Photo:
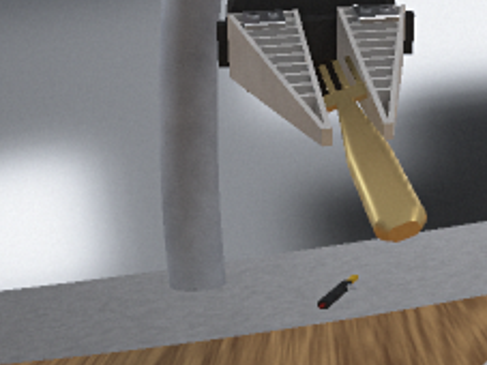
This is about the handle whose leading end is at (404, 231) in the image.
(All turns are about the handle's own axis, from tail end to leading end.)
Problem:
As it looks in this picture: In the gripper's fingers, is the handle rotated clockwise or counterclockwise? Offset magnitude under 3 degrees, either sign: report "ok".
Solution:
Counterclockwise

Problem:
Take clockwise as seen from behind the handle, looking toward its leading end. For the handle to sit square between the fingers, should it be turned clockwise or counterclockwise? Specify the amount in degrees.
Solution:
Counterclockwise, 17 degrees

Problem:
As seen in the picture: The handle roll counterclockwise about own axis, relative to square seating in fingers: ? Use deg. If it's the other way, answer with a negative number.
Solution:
17
